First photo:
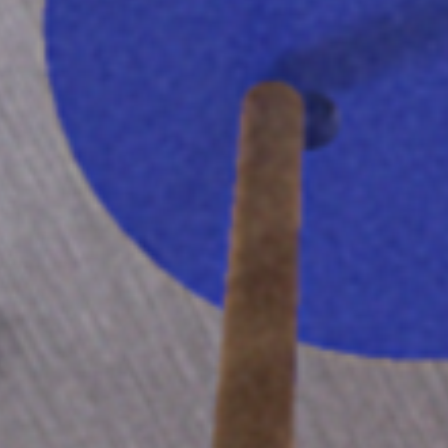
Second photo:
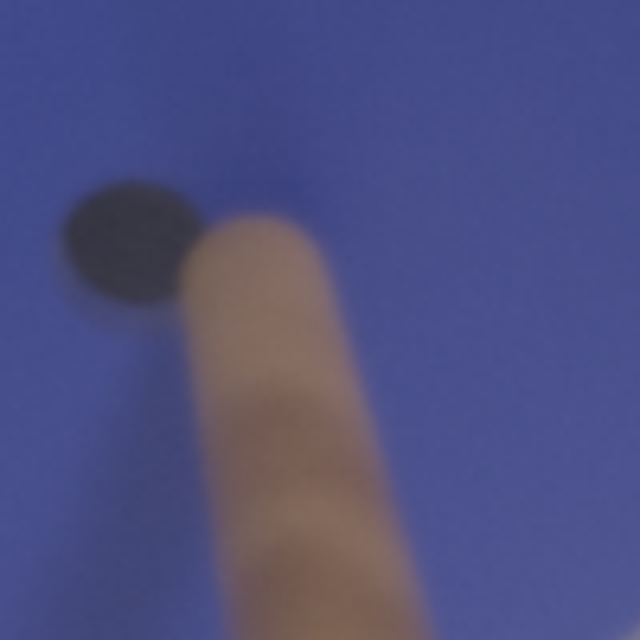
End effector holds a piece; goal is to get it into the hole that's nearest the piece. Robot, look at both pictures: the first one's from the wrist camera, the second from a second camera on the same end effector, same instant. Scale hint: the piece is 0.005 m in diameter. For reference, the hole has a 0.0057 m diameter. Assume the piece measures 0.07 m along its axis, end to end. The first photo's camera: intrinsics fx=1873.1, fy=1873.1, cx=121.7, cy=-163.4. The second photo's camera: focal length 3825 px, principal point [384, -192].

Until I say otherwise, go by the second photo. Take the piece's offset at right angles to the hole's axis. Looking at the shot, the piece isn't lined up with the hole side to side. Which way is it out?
Right
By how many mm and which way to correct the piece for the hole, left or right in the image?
4 mm left
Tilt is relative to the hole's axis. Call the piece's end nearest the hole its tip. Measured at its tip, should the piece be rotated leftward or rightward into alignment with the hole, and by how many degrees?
Rightward, 4.6°
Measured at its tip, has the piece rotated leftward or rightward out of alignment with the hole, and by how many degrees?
Leftward, 4.6°
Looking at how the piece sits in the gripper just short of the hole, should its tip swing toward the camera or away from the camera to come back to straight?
Its tip should swing 2.7° toward the camera.
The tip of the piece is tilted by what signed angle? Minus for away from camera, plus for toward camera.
-2.7°
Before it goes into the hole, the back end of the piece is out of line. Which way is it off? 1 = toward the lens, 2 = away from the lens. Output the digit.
1
